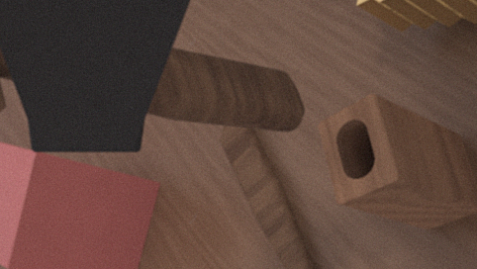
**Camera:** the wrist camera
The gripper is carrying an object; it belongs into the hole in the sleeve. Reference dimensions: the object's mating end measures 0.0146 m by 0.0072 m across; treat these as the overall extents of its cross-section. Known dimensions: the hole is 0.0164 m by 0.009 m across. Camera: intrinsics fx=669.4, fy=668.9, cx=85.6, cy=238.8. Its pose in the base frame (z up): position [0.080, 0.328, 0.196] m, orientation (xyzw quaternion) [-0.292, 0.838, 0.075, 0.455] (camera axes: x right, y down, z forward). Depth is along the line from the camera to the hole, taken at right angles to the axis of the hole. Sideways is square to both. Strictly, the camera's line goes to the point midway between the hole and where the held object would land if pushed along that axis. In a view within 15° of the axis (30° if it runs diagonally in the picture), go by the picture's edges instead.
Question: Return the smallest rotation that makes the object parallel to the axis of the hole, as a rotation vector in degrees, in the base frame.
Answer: [6, 10, 0]
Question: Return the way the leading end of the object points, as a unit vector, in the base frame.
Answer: [0.17, -0.10, -0.98]
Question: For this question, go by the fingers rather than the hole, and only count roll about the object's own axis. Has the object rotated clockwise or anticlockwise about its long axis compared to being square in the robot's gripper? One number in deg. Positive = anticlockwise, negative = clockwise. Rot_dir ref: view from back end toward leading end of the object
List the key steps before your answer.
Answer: Across its leading end, its midline runs from [286, 85] to [299, 119]
Square in the fingers, that would run from [286, 85] to [299, 119]
So it's rolled about 0°
Answer: 0
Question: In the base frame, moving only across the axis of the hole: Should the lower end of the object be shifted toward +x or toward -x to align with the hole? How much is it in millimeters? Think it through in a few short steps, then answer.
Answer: Move toward the bottom of the picture ≈ 4.8 mm, along [-0.16, 0.99, 0.00]
Move further from the camera ≈ 1.8 mm, along [0.99, 0.16, 0.00]
x: 4.8 × -0.16 + 1.8 × 0.99 = 1.0 mm
Answer: +x, 1.0 mm
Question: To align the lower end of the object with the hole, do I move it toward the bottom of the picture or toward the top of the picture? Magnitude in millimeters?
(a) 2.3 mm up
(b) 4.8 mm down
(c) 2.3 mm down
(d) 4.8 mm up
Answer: b
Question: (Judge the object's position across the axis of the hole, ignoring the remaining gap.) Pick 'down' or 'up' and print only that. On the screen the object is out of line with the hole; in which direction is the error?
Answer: up
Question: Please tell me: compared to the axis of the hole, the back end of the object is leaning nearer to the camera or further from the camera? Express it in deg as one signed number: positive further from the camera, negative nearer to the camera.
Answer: -9
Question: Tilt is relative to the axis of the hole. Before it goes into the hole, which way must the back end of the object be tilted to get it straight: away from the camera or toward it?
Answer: The back end must be tilted 9° away from the camera.
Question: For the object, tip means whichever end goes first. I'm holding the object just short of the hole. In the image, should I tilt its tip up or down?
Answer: Down
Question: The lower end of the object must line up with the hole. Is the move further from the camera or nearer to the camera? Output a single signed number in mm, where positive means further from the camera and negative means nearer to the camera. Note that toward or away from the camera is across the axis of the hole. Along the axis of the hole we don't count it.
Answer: 1.8
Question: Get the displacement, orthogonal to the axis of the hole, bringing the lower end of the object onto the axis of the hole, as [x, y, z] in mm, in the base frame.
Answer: [1.0, 5.0, 0.0]
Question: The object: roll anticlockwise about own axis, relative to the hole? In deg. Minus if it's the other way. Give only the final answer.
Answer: 1
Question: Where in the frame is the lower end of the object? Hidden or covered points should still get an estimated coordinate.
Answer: [293, 102]
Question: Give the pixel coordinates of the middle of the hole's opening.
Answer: [355, 149]
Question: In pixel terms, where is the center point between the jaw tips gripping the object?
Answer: [86, 85]
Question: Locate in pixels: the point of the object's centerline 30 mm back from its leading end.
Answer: [207, 89]
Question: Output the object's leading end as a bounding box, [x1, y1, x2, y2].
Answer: [281, 84, 304, 120]
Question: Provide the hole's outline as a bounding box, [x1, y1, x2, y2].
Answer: [336, 119, 374, 179]
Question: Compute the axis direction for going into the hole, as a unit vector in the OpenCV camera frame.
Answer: [0.81, 0.14, 0.57]
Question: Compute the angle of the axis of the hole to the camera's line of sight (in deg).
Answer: 36 degrees
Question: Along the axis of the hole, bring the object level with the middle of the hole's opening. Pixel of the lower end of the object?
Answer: [369, 133]
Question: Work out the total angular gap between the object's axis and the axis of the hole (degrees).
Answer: 11 degrees
